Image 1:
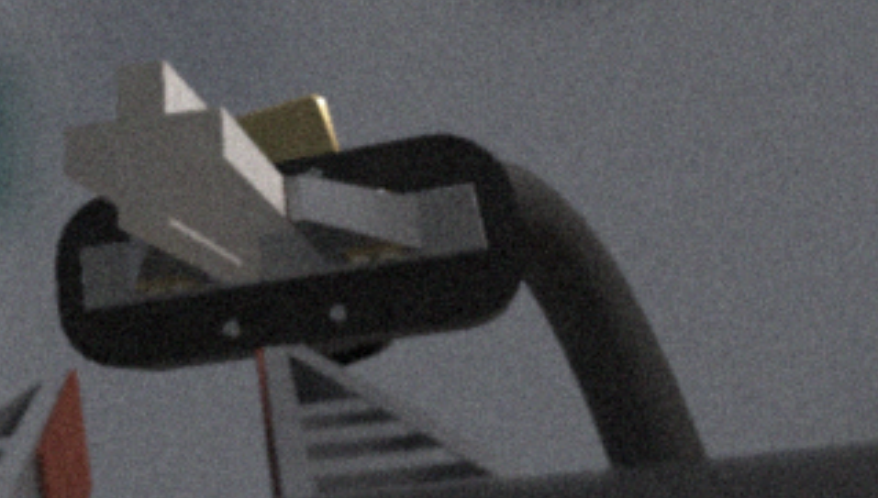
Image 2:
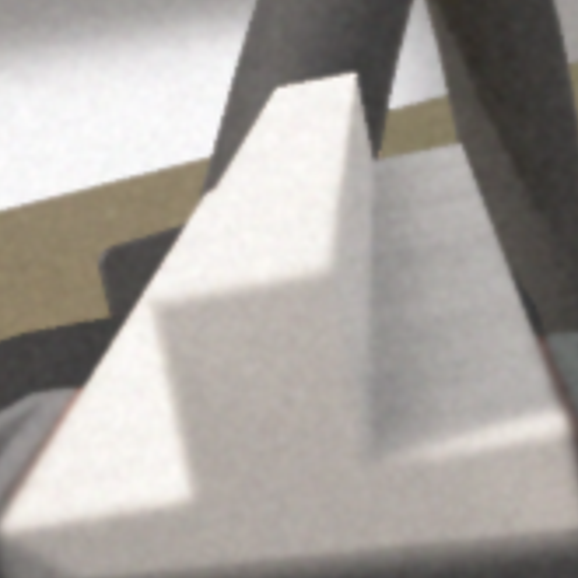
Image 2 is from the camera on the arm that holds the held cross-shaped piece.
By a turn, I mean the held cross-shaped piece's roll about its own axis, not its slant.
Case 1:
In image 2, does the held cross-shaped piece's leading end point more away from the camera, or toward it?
Away
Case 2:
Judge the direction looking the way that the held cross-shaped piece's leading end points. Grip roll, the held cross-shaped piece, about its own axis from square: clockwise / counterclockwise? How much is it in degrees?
Counterclockwise, 4°
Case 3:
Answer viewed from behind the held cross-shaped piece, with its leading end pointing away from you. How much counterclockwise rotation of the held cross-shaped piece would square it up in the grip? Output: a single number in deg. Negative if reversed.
-4
